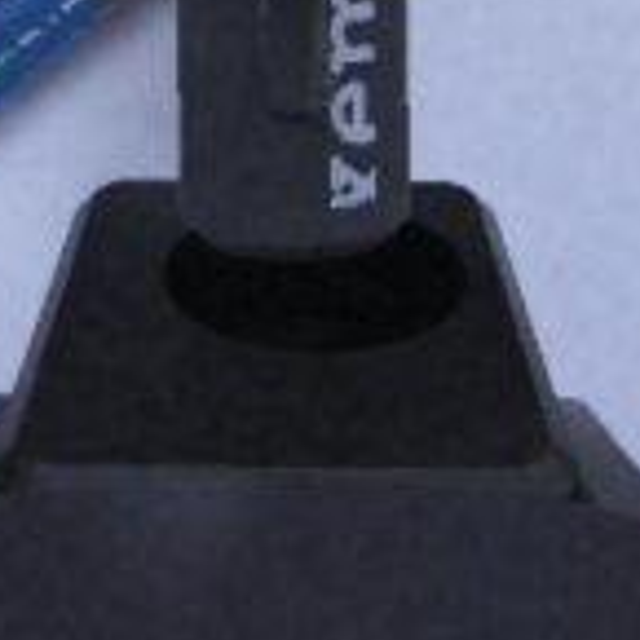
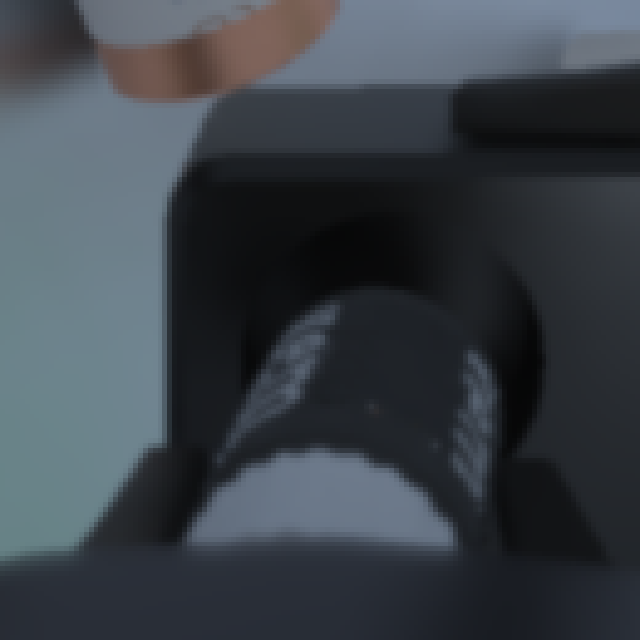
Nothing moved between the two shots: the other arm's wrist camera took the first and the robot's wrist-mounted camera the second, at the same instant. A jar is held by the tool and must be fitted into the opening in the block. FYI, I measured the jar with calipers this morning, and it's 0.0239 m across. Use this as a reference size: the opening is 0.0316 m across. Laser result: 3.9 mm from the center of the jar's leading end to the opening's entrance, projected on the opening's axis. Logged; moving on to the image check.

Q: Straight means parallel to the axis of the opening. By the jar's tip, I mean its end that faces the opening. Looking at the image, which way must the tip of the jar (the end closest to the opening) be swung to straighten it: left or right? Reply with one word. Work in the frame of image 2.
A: left

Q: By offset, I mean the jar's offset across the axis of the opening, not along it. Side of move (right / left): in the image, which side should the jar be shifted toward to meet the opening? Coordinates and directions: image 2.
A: Right

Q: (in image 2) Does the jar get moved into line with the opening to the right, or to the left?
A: right

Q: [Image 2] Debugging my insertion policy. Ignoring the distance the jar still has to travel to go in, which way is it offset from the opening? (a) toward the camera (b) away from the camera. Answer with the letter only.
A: b

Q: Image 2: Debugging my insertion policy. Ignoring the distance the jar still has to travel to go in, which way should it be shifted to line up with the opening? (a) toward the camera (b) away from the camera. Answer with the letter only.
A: a
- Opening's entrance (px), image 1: [315, 267]
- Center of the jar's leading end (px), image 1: [295, 227]
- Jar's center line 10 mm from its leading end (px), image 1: [293, 131]
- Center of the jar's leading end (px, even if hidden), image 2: [382, 399]
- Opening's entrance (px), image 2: [393, 364]
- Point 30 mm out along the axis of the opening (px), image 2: [405, 498]
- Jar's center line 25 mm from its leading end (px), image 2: [346, 522]
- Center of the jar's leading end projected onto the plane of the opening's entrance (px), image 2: [381, 384]
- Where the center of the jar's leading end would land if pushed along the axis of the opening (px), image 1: [294, 262]

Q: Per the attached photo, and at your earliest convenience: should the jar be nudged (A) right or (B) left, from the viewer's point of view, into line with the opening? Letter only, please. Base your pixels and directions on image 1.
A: A
